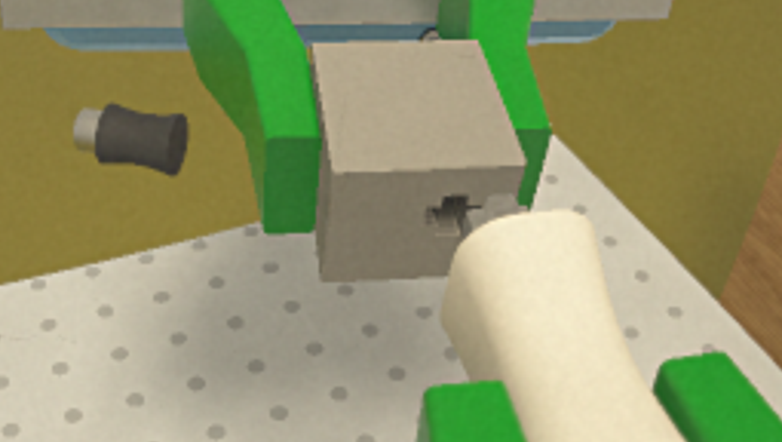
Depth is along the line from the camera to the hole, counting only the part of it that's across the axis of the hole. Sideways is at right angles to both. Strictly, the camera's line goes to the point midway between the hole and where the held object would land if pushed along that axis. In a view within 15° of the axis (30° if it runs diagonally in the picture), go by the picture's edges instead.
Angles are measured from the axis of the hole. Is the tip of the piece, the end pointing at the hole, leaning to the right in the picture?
No

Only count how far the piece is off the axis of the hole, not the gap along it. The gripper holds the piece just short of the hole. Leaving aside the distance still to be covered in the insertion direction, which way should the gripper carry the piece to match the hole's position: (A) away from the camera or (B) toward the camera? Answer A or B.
A

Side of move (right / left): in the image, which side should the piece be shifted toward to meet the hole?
Left
